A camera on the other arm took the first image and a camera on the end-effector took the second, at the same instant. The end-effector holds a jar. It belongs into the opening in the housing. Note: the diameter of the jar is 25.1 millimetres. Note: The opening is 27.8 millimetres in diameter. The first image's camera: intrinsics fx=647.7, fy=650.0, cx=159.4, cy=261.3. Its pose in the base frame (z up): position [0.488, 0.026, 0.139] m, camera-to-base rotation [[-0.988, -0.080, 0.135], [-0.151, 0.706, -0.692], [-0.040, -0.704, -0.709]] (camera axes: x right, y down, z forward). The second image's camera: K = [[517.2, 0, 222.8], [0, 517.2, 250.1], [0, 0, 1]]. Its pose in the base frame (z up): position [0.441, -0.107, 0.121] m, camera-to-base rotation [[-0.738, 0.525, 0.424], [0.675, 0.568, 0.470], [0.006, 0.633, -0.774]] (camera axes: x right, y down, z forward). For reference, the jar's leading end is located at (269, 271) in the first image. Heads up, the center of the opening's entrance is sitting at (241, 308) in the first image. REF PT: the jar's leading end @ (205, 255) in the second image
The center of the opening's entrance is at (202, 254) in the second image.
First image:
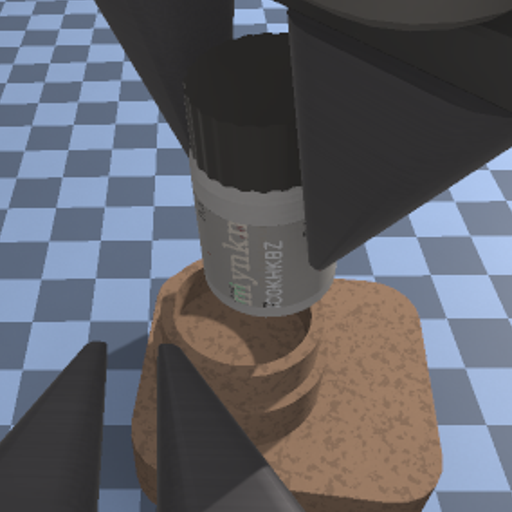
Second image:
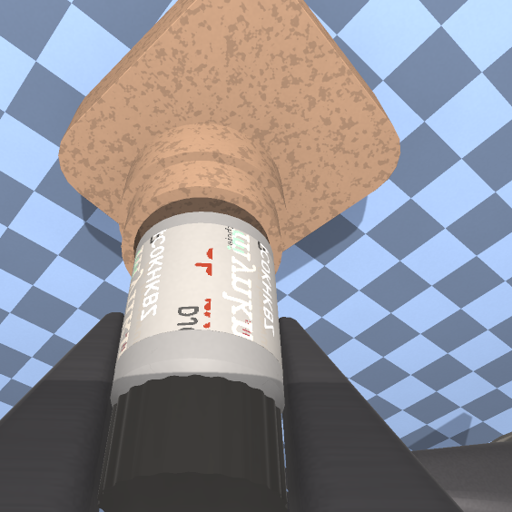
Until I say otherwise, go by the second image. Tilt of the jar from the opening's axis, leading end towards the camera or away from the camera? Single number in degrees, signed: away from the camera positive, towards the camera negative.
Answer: -7

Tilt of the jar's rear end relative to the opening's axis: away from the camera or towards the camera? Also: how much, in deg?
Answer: 7° away

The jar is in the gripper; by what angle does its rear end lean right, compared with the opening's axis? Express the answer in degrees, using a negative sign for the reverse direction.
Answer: -1

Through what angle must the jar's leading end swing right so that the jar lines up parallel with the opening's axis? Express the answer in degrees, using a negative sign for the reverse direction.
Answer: -1

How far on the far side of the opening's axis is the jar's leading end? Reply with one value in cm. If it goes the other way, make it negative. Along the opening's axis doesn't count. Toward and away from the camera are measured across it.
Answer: -0.6

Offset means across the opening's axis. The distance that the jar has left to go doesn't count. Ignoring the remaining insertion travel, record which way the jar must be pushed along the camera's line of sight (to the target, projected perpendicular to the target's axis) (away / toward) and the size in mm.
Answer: Away, 6 mm

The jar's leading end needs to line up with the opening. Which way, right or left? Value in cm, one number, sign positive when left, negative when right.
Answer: 0.1

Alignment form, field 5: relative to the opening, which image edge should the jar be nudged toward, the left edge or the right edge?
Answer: Left edge
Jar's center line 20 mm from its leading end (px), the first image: (267, 196)
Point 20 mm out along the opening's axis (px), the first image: (247, 235)
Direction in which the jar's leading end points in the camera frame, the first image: [0.14, 0.65, 0.74]
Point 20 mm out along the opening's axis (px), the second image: (199, 327)
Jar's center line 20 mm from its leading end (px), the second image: (200, 346)
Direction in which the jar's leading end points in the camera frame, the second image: [0.01, -0.72, 0.69]
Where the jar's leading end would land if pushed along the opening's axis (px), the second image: (205, 230)
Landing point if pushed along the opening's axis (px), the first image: (266, 296)
